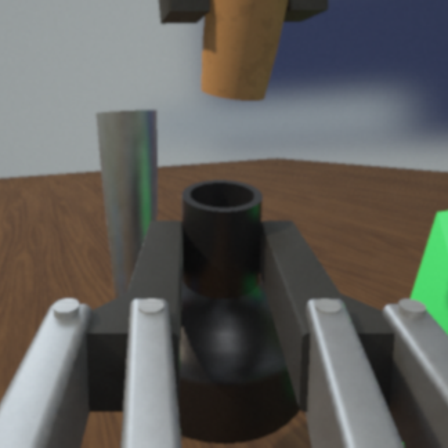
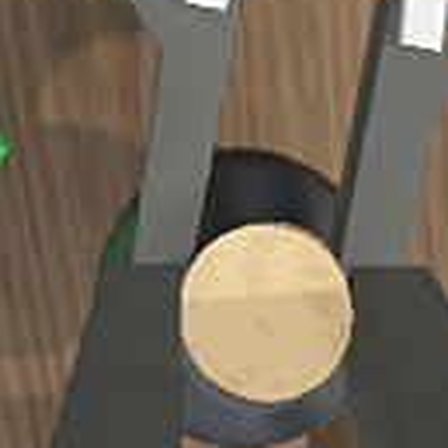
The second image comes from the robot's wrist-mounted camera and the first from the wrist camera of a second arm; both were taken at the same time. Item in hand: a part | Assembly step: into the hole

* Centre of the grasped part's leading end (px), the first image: (232, 93)
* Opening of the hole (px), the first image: (222, 194)
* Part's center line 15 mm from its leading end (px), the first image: (242, 28)
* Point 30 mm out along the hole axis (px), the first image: (224, 83)
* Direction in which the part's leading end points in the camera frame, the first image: [-0.12, 0.97, 0.23]
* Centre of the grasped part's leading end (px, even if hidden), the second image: (276, 283)
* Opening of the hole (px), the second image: (254, 338)
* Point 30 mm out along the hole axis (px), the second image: (268, 383)
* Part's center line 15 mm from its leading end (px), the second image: (269, 301)
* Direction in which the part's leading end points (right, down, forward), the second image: [0.14, 0.08, 0.99]
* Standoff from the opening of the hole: 29.9 mm
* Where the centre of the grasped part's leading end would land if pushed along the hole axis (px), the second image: (261, 254)
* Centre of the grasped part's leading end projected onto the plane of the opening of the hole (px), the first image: (230, 213)
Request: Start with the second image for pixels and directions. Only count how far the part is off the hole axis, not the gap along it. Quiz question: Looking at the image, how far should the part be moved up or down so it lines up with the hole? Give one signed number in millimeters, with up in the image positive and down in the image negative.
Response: -11.9 mm
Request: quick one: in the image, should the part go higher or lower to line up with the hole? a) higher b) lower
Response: b
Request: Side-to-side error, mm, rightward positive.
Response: 1.1 mm
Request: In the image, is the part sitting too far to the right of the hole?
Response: Yes
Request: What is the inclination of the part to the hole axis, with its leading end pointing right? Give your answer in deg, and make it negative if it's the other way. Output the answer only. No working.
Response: 7.0
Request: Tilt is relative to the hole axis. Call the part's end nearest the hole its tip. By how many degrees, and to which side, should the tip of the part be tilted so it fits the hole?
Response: 7.0° to the left
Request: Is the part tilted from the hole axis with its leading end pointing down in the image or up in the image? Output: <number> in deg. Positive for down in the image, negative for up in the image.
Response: 0.5
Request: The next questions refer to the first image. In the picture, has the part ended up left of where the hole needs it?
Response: No
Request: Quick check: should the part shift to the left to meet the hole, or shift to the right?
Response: It should shift to the left.
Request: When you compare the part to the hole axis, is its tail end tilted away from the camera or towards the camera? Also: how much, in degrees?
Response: 1.4° away
